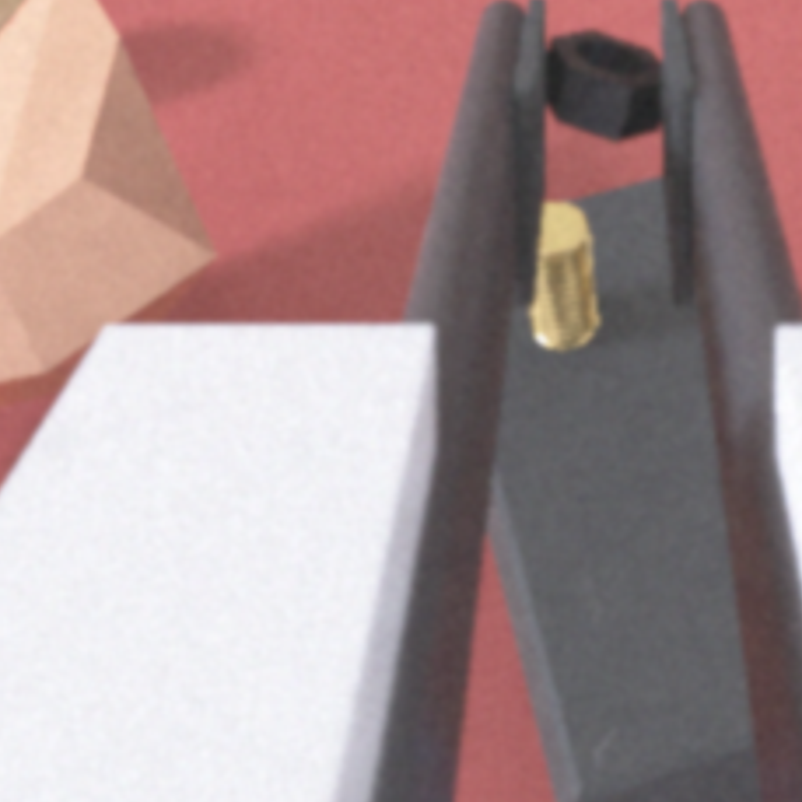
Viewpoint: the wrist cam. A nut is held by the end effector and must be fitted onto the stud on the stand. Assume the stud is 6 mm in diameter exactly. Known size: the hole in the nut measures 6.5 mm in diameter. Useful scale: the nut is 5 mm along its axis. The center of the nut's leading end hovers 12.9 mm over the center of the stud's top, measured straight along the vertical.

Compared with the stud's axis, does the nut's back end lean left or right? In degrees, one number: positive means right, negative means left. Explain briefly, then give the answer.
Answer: Bottom at (596, 112)
10 mm back along its center line: (626, 4)
If it were straight, that would be at (588, 23)
The difference has a component of 40.5 px right
At about 11.91 px/mm, that's 40.5 / 11.91 = 3.4 mm
Its back end leans asin(3.4 / 10) = 20° that way, so its bottom points left
Answer: +20

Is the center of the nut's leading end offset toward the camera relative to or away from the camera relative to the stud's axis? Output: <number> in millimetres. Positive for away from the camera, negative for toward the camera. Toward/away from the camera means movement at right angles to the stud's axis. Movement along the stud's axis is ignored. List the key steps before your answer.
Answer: Bottom at (596, 112), stud at (554, 226)
Gap along the axis ≈ 12.9 mm
Pushed straight on, it lands at (605, 219)
Its miss has a component of 2.2 px away from the camera
Scale that way ≈ 9.0 px/mm
Offset = 2.2 / 9.0 = 0.2 mm
Answer: +0.2

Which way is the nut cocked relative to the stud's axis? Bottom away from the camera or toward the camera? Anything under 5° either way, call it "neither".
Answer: toward

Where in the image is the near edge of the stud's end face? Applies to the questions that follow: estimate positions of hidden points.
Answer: (556, 253)

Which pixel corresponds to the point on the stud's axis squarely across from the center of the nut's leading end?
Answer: (543, 120)
